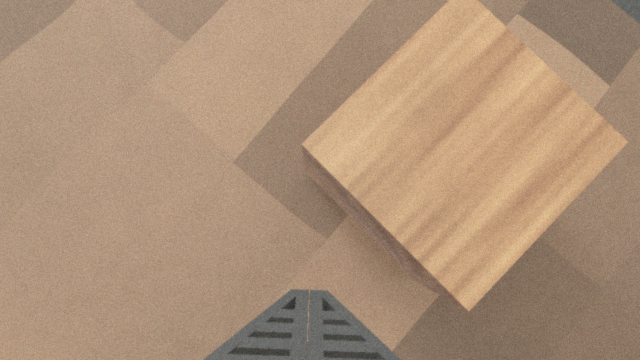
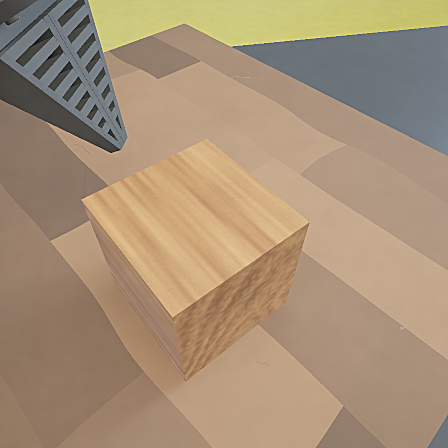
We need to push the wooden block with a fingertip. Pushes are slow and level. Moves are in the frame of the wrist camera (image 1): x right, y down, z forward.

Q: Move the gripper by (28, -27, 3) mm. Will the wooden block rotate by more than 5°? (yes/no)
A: no

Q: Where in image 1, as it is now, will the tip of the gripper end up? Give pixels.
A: (408, 198)

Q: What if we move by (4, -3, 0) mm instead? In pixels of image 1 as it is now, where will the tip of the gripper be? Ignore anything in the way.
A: (323, 289)

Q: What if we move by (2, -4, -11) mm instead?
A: (315, 295)

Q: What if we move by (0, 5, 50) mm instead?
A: (312, 275)

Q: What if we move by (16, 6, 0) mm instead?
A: (367, 321)

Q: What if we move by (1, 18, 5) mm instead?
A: (314, 358)

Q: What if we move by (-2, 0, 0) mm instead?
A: (300, 299)
